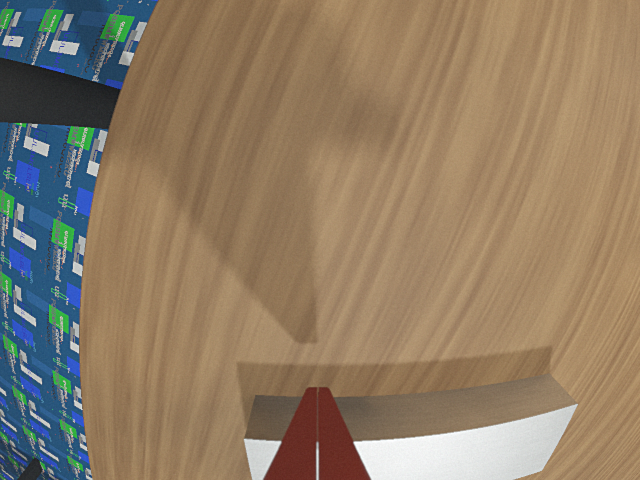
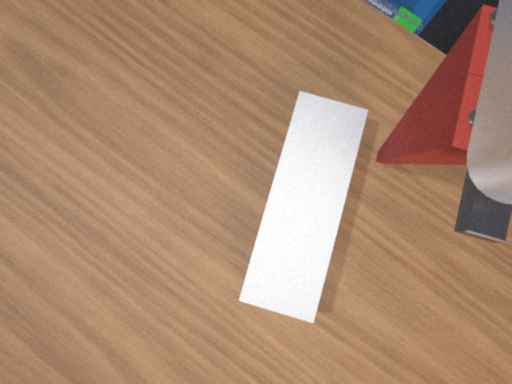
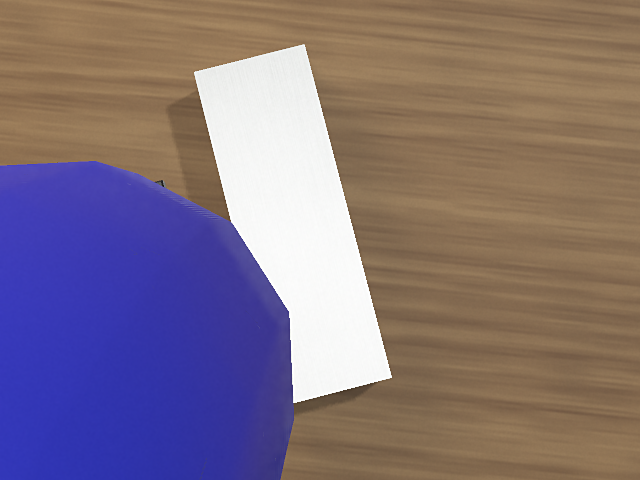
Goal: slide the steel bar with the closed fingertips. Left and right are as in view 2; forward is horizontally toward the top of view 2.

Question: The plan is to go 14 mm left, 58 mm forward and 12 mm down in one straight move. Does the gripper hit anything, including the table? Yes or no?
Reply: Yes
